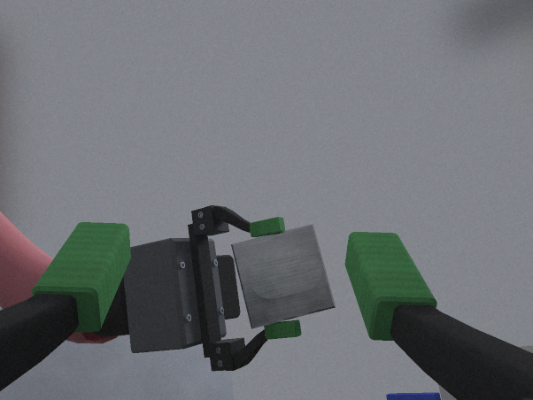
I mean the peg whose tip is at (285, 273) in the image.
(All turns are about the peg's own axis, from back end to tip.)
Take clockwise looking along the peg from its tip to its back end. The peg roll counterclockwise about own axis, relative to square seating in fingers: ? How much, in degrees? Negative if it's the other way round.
+5.7
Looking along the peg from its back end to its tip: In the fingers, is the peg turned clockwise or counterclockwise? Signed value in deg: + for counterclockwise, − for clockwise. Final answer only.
-5.7
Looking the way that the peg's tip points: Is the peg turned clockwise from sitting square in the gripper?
Yes
